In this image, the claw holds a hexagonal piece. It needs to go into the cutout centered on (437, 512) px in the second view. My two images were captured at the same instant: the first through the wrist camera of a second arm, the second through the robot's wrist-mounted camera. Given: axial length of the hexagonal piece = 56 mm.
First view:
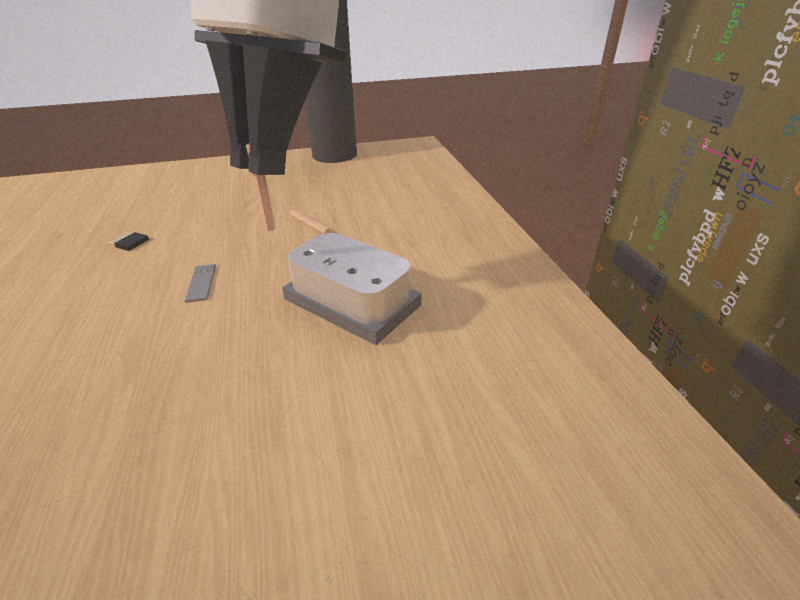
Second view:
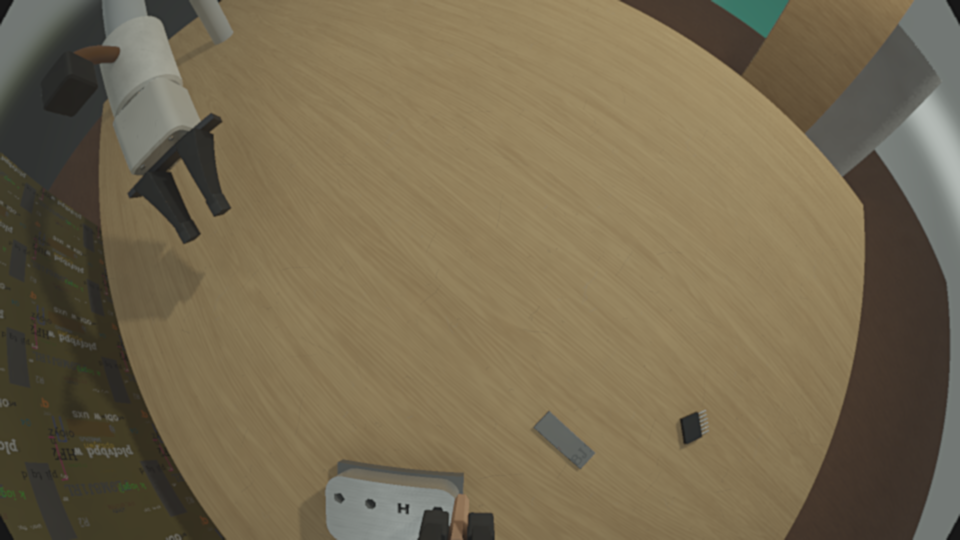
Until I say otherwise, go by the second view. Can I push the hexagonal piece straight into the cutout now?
No. Shift the hexagonal piece 11.5 mm to the left and 19.0 mm further from the camera. Then slide it straight in.

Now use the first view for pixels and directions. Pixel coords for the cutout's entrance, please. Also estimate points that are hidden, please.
[308, 252]

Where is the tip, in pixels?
[270, 229]

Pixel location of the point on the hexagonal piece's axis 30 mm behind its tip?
[261, 186]

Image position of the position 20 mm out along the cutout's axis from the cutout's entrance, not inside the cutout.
[304, 227]

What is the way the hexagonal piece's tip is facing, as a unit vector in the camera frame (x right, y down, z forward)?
[0.02, 0.80, 0.60]

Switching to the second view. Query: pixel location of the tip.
[461, 499]

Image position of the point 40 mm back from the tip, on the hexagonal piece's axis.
[458, 529]

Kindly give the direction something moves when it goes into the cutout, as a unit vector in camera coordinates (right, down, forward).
[-0.02, 0.34, 0.94]

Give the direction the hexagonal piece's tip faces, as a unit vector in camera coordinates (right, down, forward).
[-0.02, 0.34, 0.94]

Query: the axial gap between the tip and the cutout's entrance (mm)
21.5 mm

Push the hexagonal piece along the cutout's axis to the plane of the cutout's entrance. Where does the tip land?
[463, 488]

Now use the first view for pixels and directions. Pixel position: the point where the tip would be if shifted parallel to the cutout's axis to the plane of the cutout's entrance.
[275, 257]

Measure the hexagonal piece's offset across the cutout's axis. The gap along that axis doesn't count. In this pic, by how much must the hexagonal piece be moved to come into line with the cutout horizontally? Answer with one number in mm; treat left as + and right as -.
-22.2 mm

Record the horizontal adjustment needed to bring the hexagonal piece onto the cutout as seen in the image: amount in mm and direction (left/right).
22.2 mm right
